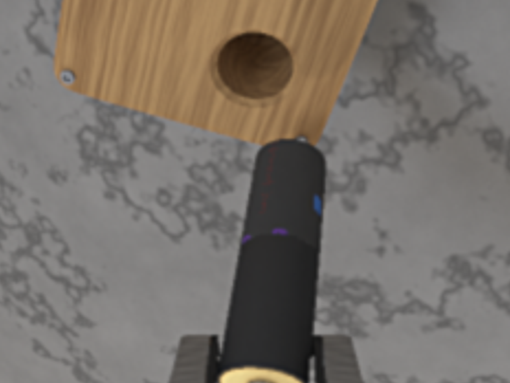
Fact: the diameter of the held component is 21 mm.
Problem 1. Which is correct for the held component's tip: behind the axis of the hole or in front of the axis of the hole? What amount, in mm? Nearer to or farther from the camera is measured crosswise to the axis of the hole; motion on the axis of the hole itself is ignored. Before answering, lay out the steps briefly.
Tip at x=290, y=163, hole at x=254, y=69
Gap along the axis ≈ 19.4 mm
Pushed straight in, it lands at x=292, y=125
Its miss has a component of 52.6 px away from the viewer
Scale that way ≈ 2.75 px/mm
Offset = 52.6 / 2.75 = 19.1 mm
Answer: 19.1 mm behind
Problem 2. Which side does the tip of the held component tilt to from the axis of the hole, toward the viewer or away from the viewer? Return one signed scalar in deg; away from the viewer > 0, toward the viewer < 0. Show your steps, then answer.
Tip at x=290, y=163
50 mm back along its center line: x=272, y=311
If it were straight, that would be at x=285, y=293
The difference has a component of 22.2 px away from the viewer
At about 2.67 px/mm, that's 22.2 / 2.67 = 8.3 mm
Its tail end leans asin(8.3 / 50) = 10° that way, so its tip points toward the viewer
Answer: -10
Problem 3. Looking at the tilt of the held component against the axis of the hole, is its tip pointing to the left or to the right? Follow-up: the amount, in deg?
3 deg right
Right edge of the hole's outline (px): x=293, y=73
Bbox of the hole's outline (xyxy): [216, 34, 293, 102]
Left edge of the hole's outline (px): x=216, y=66
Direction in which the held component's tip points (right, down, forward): [0.12, -0.64, 0.76]
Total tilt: 10 deg
